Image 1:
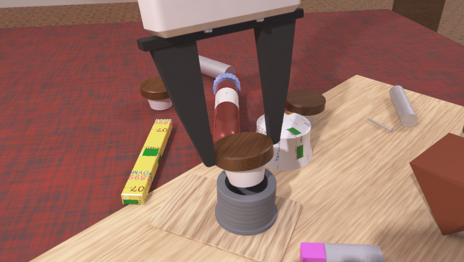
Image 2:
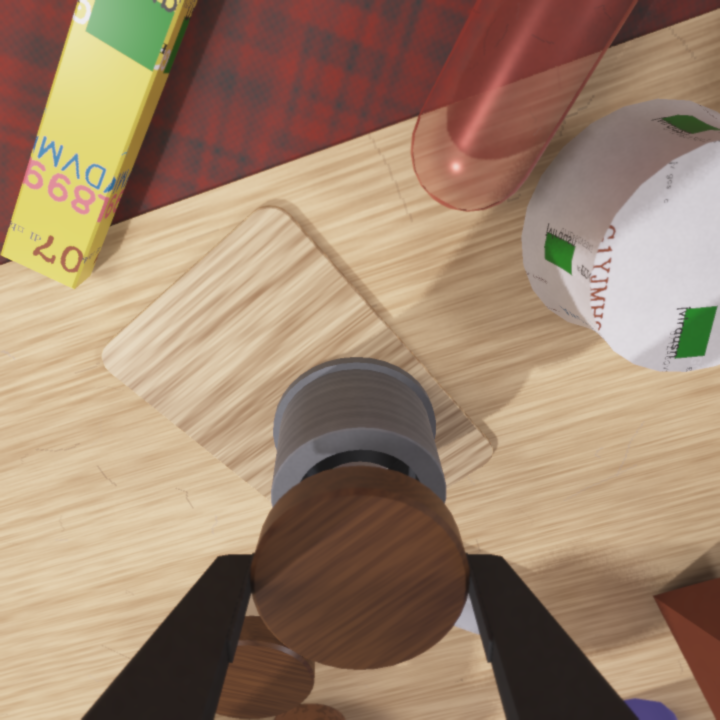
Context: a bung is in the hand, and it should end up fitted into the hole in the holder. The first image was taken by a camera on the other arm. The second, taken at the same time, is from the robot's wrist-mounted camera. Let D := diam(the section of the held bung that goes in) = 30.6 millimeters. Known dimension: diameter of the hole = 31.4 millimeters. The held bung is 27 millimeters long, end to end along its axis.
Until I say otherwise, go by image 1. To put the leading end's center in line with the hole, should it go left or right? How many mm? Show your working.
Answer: Leading end at (246,178), hole at (246,181)
Gap along the axis ≈ 2.6 mm
Pushed straight in, it lands at (246,181)
Its miss has a component of 0.0 px left
Scale that way ≈ 1.39 px/mm
Offset = 0.0 / 1.39 = 0.0 mm
=> 0.0 mm

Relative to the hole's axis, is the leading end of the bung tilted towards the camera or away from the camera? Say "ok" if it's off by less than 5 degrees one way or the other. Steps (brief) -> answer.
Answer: Leading end at (246,178)
20 mm back along its center line: (243,153)
If it were straight, that would be at (246,155)
The difference has a component of 2.3 px away from the camera
At about 0.82 px/mm, that's 2.3 / 0.82 = 2.8 mm
Its tail end leans asin(2.8 / 20) = 8° that way, so its leading end points towards the camera
=> Towards

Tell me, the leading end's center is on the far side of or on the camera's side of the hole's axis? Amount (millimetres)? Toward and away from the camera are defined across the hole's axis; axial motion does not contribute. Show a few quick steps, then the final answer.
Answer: Image 1: leading end at (246,178), hole at (246,181)
Image 2: leading end at (359,507), hole at (359,500)
Let g be the gap along the axis, d the offset away from image 1's camera, and s the offset to the right in image 1
s ≈ 0.0 mm
In image 1 it looks 2.1 mm out along the axis: 0.78 g + 0.63 d = 2.1
In image 2 it looks 1.7 mm out along the axis: 0.69 g - 0.61 d + 0.39 s = 1.7
Solving: g = 2.6 mm, d = 0.1 mm
=> Far side, 0.1 mm

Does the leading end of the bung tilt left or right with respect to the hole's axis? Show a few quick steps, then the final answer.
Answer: Leading end at (246,178)
20 mm back along its center line: (243,153)
If it were straight, that would be at (246,155)
The difference has a component of 3.9 px left
At about 1.44 px/mm, that's 3.9 / 1.44 = 2.7 mm
Its tail end leans asin(2.7 / 20) = 8° that way, so its leading end points right
=> Right
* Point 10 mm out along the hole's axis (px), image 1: (246,170)
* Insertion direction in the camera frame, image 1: [0.01, 0.85, 0.52]
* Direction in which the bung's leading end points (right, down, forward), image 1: [0.14, 0.91, 0.38]
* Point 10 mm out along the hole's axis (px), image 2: (361,531)
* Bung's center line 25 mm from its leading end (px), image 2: (359,579)
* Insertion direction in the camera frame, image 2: [-0.05, -0.48, 0.88]
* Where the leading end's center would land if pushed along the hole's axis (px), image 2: (359,500)
